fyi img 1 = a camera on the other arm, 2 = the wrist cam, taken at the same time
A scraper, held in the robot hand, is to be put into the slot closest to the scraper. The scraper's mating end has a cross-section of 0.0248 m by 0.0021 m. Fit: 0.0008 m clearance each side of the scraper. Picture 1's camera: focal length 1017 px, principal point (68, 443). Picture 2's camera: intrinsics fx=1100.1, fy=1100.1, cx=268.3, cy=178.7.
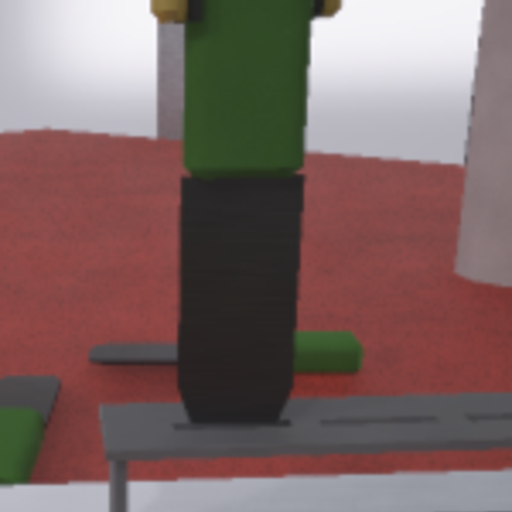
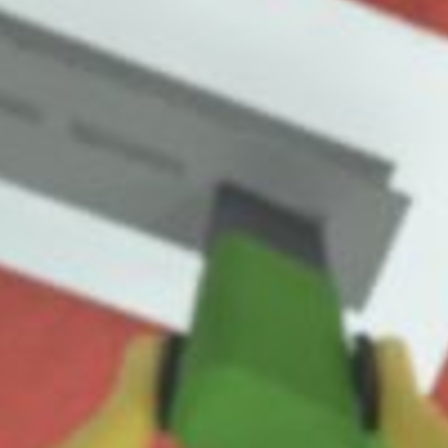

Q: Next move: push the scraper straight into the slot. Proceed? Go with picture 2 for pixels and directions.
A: No. Twist the scraper 6° anticlockwise, as seen from its rear end. Then guide it straight in.
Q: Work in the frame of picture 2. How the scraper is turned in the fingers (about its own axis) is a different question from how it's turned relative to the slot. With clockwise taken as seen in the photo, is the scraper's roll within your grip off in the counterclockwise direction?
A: No
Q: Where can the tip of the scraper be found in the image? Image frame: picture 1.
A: (233, 422)
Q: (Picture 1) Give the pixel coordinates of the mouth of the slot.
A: (232, 425)
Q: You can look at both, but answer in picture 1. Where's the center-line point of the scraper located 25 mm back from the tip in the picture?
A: (237, 311)
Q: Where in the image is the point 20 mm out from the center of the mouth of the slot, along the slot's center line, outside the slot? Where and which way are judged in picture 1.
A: (235, 338)
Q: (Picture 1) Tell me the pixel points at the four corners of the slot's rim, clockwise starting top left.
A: (172, 424), (290, 420), (293, 426), (174, 430)
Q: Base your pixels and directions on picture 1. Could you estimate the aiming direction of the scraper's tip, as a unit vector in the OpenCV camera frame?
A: [0.03, 0.93, 0.36]
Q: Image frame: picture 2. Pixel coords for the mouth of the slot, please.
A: (269, 203)
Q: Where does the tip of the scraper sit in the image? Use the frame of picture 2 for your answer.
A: (270, 202)
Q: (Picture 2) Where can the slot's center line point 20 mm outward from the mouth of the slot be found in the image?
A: (269, 229)
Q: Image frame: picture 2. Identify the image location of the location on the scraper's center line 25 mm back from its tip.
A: (269, 237)
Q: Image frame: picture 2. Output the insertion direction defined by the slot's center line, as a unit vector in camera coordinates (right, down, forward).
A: [0.00, -0.25, 0.97]
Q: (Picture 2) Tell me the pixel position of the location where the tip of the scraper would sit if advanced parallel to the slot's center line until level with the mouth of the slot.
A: (270, 201)
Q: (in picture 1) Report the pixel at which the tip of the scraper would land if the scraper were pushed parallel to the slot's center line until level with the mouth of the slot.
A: (233, 425)
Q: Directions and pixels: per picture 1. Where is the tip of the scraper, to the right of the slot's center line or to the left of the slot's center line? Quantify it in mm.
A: 0.1 mm right
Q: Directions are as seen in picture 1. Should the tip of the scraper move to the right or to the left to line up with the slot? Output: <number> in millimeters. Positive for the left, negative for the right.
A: 0.1
